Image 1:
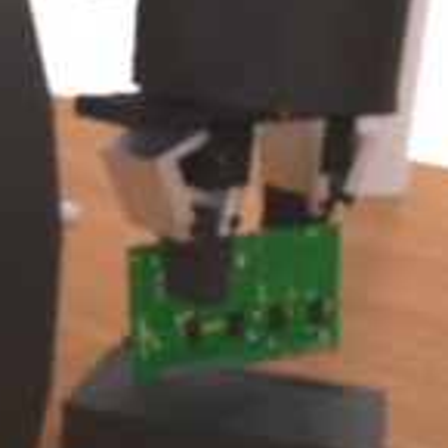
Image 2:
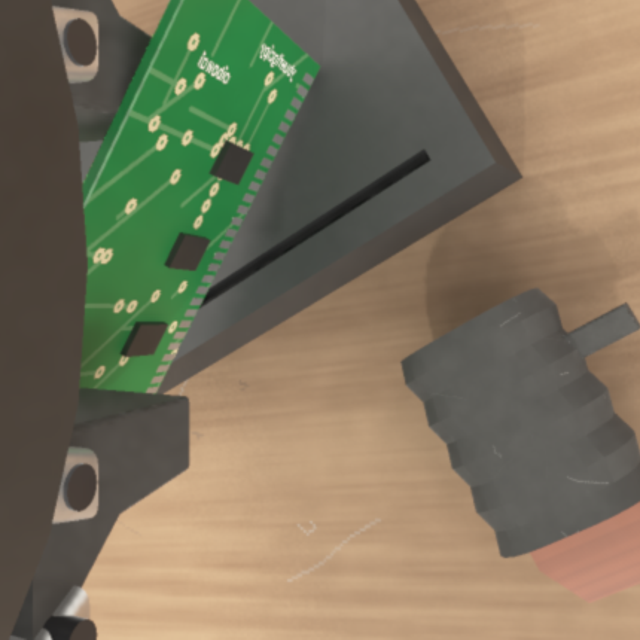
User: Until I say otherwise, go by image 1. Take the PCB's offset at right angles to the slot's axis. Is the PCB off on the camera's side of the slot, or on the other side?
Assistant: the camera's side
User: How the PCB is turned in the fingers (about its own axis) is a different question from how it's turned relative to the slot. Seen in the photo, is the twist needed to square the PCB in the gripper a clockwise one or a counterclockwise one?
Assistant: It's a counterclockwise twist.
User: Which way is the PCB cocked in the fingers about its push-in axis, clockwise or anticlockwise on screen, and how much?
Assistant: clockwise, 28°
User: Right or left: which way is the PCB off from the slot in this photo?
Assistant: It's off to the right.
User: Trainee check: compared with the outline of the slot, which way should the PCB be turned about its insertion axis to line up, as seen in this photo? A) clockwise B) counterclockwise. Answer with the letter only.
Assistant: A
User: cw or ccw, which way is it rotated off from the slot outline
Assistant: ccw
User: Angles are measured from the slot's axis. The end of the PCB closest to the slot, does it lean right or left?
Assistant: It leans right.
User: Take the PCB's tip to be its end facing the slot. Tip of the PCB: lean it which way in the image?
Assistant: Left
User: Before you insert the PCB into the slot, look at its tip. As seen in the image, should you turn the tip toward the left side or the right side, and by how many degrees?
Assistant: The left side, 6 degrees
